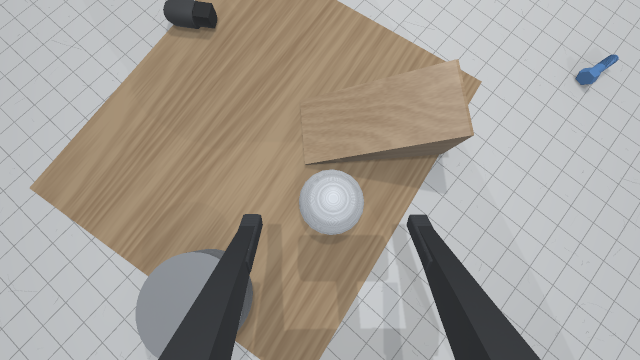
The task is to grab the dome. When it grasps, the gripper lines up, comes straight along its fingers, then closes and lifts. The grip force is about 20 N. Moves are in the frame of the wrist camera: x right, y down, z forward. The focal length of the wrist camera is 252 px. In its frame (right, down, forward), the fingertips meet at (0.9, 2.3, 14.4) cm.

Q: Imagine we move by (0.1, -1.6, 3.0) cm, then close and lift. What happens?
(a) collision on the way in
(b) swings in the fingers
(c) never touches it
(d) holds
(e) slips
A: e

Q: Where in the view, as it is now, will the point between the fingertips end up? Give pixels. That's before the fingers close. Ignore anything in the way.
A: (334, 189)

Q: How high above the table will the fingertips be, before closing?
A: 2.5 cm

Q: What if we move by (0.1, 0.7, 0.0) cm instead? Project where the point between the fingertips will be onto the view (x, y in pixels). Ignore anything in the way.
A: (336, 232)

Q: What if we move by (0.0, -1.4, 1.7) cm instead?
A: (333, 193)

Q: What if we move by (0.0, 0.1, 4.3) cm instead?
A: (331, 212)

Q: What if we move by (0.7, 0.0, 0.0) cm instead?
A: (347, 220)
